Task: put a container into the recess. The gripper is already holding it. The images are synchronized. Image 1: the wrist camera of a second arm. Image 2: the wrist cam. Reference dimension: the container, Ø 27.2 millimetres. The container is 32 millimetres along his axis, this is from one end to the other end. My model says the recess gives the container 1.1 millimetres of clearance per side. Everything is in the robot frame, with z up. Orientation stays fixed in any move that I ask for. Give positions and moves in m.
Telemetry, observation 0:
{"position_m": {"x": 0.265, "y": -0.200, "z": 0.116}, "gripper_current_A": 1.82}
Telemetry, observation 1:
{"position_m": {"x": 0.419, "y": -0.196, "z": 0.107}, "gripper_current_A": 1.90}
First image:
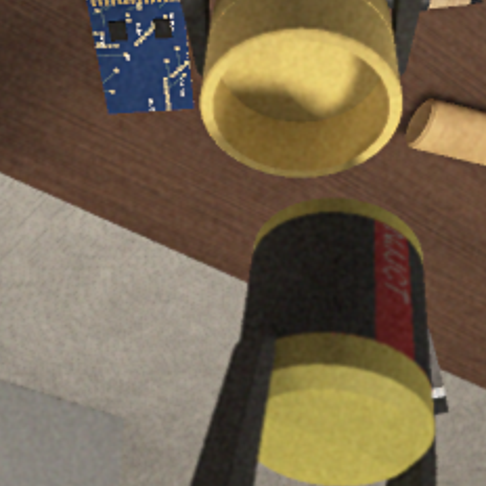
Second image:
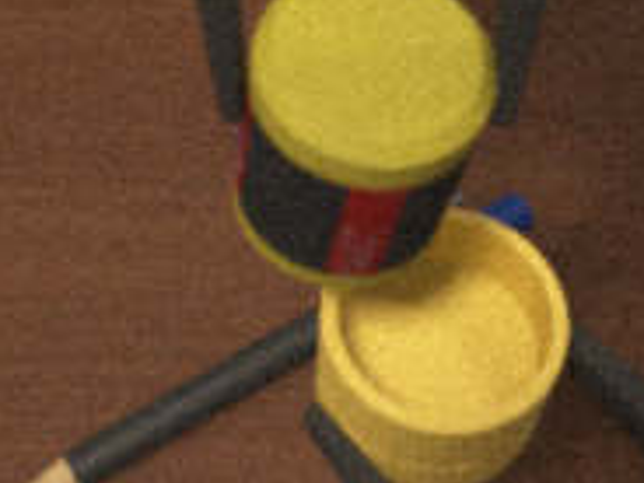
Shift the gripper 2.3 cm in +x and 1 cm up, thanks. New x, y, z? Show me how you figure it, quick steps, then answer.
Now at {"x": 0.419, "y": -0.196, "z": 0.107}
Move by {"x": 0.023, "y": 0.000, "z": 0.010}
x: 0.419 + 0.023 = 0.442
y: -0.196 + 0.000 = -0.196
z: 0.107 + 0.010 = 0.117
Answer: {"x": 0.442, "y": -0.196, "z": 0.117}
